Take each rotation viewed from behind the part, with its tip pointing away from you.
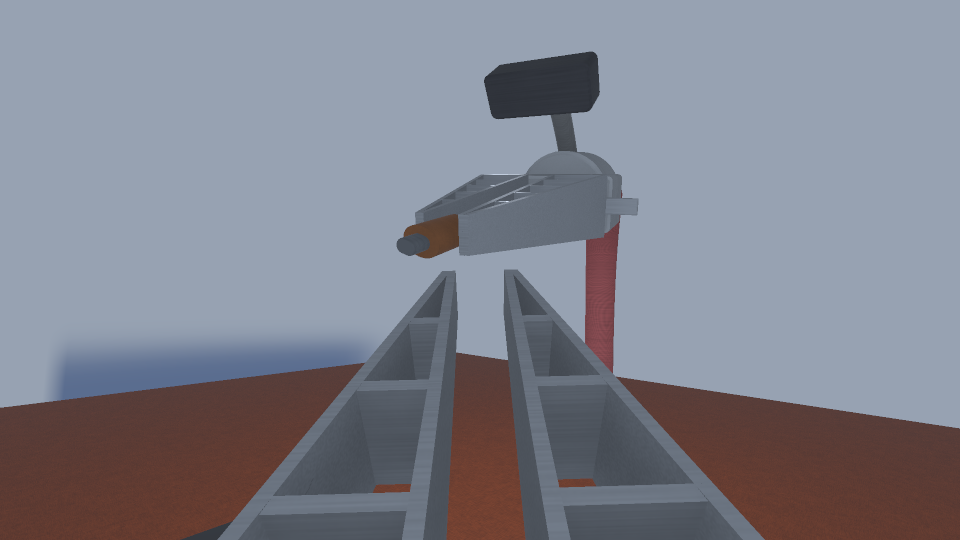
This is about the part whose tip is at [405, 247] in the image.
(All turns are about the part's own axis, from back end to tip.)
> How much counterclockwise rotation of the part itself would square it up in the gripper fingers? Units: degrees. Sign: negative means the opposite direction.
-17.7
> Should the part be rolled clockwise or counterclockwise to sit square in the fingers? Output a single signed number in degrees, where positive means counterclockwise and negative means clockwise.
-17.7
